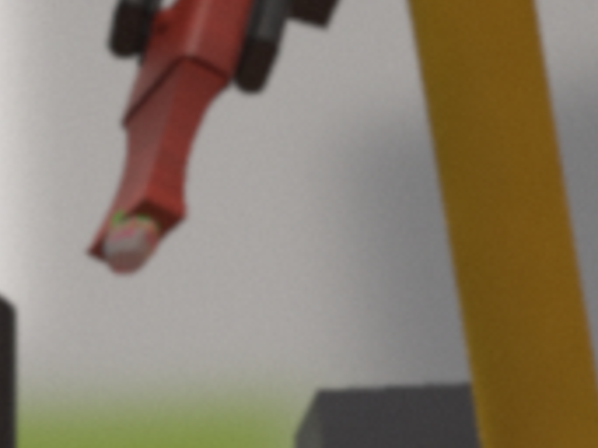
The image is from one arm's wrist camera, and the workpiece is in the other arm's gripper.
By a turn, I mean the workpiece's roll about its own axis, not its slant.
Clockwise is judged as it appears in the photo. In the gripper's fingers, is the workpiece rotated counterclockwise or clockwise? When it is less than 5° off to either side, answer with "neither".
clockwise
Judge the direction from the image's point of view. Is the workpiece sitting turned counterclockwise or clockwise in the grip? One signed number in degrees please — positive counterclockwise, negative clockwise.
-18
